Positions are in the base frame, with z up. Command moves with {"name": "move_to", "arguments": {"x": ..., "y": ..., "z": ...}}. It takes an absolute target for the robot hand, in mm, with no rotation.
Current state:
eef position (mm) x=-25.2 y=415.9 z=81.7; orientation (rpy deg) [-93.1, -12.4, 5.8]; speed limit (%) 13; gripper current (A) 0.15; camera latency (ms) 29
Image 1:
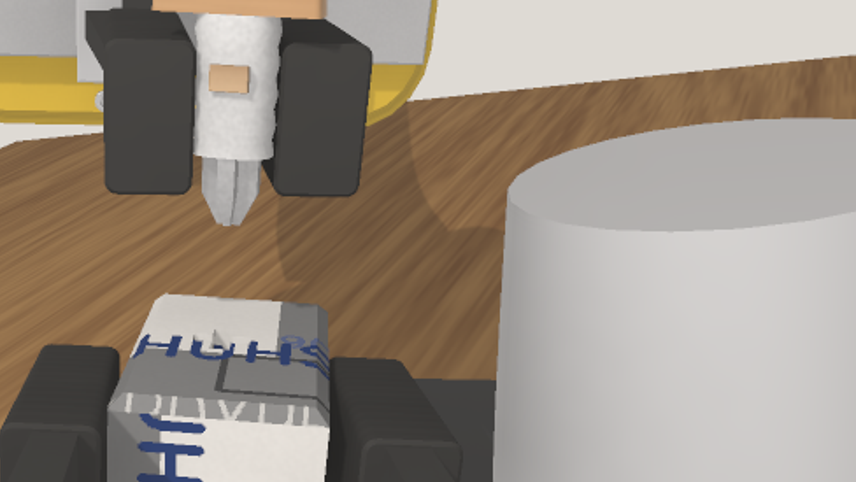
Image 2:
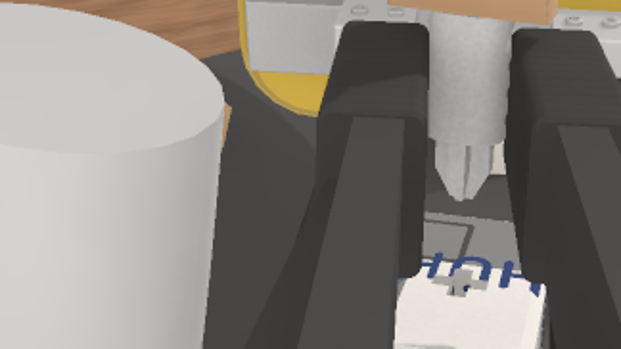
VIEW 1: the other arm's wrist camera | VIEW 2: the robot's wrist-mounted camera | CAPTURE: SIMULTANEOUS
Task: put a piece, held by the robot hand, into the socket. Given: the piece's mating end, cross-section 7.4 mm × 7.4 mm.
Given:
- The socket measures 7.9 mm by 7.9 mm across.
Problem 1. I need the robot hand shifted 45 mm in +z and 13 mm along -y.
{"name": "move_to", "arguments": {"x": -25.2, "y": 402.9, "z": 126.7}}
